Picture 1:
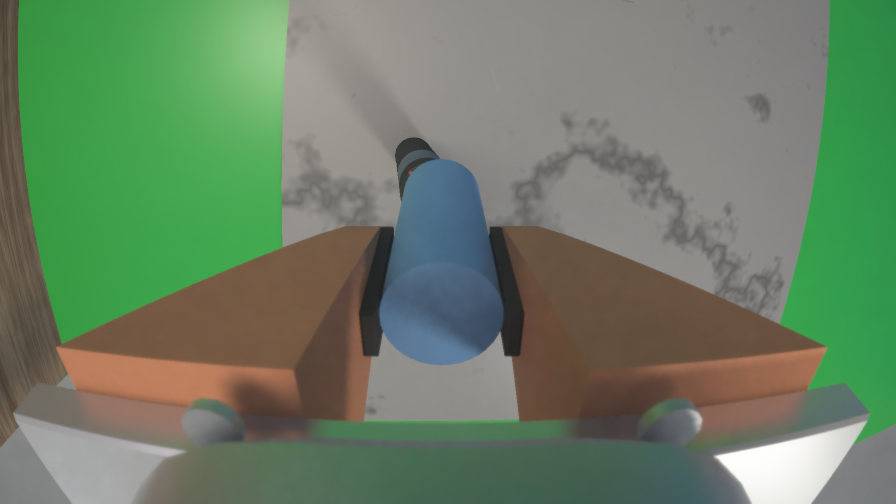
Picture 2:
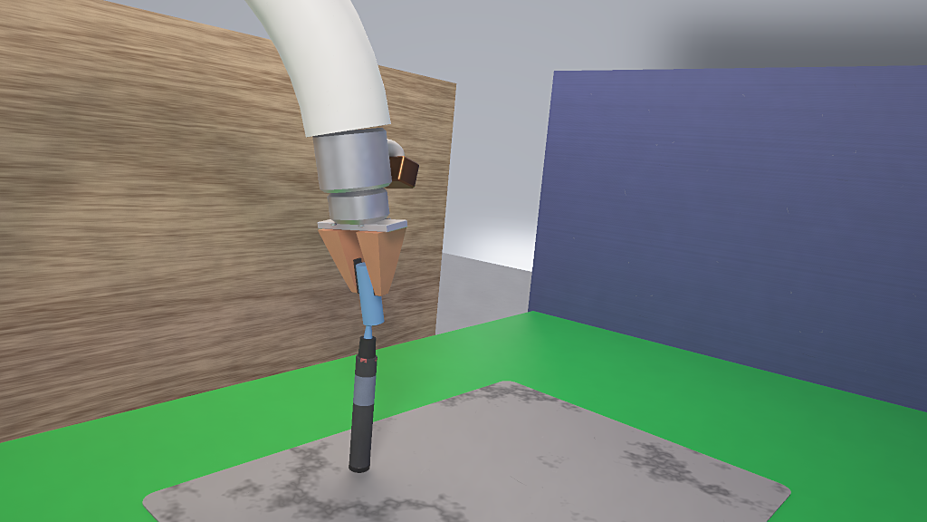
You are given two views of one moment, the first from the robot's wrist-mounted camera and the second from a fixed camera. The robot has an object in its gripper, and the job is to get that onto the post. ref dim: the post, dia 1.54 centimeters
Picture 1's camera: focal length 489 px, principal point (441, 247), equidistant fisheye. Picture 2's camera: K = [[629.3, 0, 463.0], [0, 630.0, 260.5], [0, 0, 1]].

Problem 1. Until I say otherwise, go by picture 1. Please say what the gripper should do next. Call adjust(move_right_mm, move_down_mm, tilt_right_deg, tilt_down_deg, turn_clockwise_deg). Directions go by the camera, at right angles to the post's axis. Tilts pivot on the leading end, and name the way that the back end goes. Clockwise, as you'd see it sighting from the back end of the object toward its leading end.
adjust(-0.2, 5.5, 6, -9, 0)
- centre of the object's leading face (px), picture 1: (441, 195)
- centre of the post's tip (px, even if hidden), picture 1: (440, 215)
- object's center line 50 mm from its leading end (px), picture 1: (441, 306)
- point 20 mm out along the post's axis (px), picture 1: (449, 236)
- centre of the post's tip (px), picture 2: (368, 325)
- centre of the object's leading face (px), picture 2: (373, 322)
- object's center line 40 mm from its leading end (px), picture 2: (368, 278)
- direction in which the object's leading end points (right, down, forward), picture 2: [0.09, 0.97, 0.21]
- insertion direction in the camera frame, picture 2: [-0.09, 0.98, 0.16]
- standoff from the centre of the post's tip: 2 mm
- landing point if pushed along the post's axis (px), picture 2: (373, 324)
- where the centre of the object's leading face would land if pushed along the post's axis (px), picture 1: (440, 193)
